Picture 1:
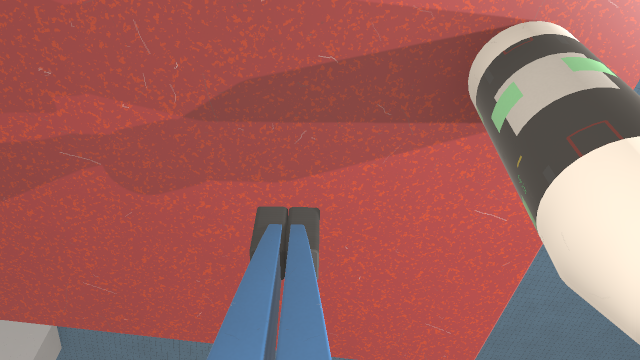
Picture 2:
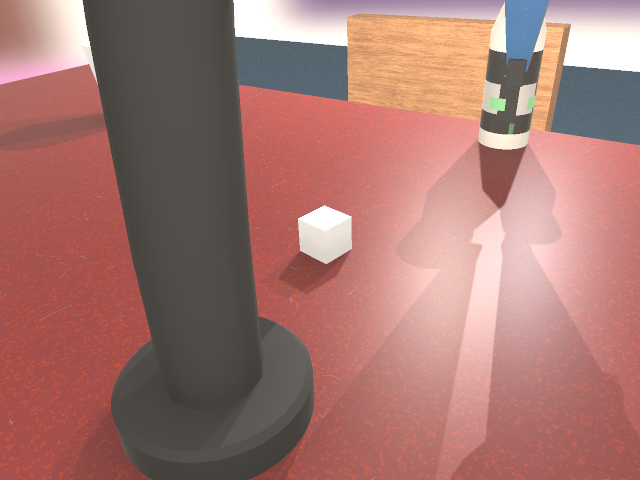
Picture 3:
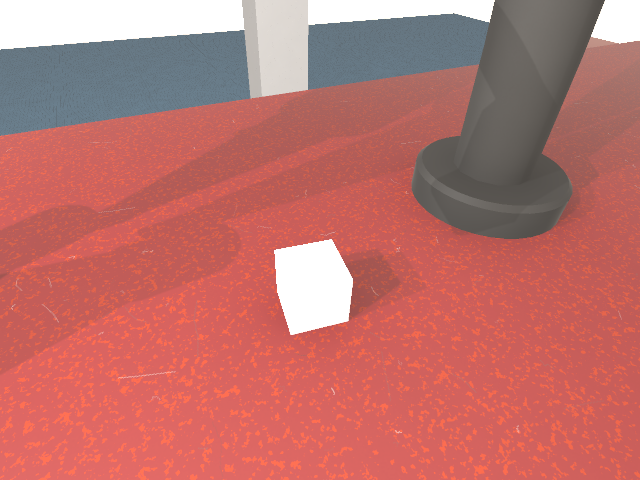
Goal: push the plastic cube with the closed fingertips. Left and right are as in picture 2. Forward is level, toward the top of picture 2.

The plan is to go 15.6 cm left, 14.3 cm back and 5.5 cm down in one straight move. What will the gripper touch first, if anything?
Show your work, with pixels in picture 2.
Path of the gripper's tip: (515, 83) to (316, 246)
Height above the table: 8.2 cm to 2.7 cm
Nothing is in the way.
Answer: Nothing
